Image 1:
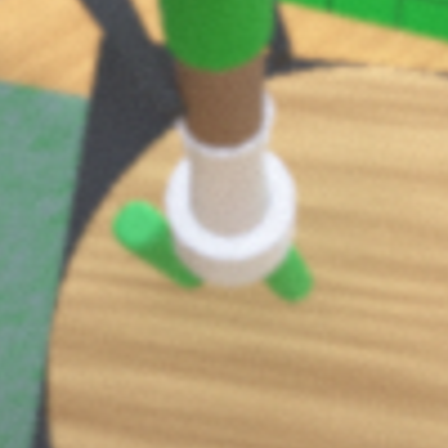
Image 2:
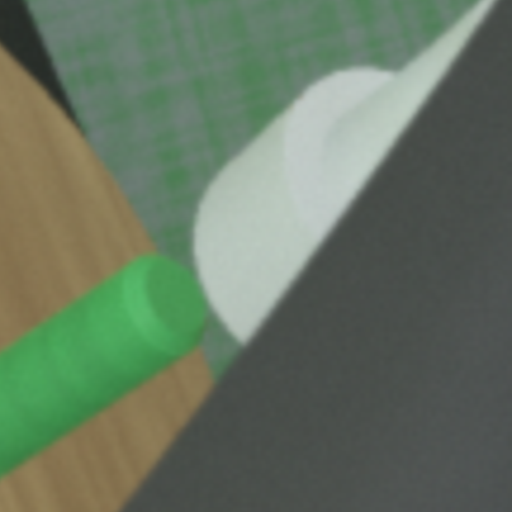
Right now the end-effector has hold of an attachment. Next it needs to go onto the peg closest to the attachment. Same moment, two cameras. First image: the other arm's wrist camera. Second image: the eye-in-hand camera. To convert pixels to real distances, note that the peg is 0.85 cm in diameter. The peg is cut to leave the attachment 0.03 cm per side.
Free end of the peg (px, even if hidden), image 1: (261, 241)
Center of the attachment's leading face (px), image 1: (232, 229)
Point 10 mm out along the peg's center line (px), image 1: (255, 233)
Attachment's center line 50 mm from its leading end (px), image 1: (221, 83)
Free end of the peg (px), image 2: (175, 296)
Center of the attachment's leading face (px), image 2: (305, 263)
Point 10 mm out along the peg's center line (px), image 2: (270, 233)
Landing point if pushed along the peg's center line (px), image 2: (194, 337)
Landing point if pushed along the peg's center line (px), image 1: (241, 239)
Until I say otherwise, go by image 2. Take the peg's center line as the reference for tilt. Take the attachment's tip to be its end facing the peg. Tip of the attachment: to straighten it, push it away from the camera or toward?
Toward
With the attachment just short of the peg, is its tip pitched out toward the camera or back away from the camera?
Back away from the camera
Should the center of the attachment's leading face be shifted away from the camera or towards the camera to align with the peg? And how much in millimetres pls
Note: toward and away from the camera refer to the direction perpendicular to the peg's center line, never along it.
Away, 0.6 mm
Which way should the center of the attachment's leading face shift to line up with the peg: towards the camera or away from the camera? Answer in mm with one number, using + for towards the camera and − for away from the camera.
-0.6
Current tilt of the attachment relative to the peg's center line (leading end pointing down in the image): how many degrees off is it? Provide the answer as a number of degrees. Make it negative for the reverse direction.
6.0
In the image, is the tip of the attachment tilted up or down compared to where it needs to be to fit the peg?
down
